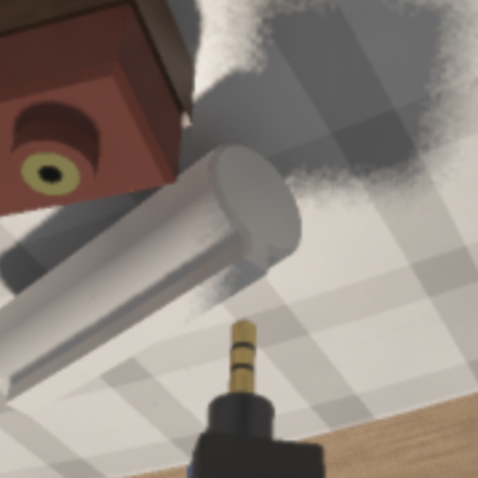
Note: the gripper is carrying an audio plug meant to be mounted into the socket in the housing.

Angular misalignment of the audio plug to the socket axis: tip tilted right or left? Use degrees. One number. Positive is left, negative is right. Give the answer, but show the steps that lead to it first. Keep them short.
Tip at (243, 324)
10 mm back along its center line: (241, 383)
If it were straight, that would be at (242, 383)
The difference has a component of 0.0 px right
At about 7.43 px/mm, that's 0.0 / 7.43 = 0.0 mm
Its tail end leans asin(0.0 / 10) = 0° that way
Answer: 0
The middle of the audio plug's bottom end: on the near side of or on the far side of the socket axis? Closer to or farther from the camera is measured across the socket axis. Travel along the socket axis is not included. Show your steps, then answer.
Tip at (243, 324), socket at (50, 174)
Gap along the axis ≈ 22.2 mm
Pushed straight in, it lands at (246, 211)
Its miss has a component of 11.6 px to the far side
Scale that way ≈ 4.5 px/mm
Offset = 11.6 / 4.5 = 2.6 mm
Answer: Far side
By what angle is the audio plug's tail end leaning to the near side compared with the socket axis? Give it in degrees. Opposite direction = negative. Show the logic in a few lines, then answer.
If it were straight, the audio plug would be seen about 53° from end-on
It's seen about 54° from end-on
Its tail end leans 54 - 53 = 1° to the far side, so its tip points to the near side
Answer: -1
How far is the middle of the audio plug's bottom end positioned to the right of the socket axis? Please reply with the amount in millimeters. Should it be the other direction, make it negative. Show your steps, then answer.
Tip at (243, 324), socket at (50, 174)
Gap along the axis ≈ 22.2 mm
Pushed straight in, it lands at (246, 211)
Its miss has a component of 200.2 px right
Scale that way ≈ 6.45 px/mm
Offset = 200.2 / 6.45 = 31.0 mm
Answer: +31.0
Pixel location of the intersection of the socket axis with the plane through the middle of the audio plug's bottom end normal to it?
(24, 284)
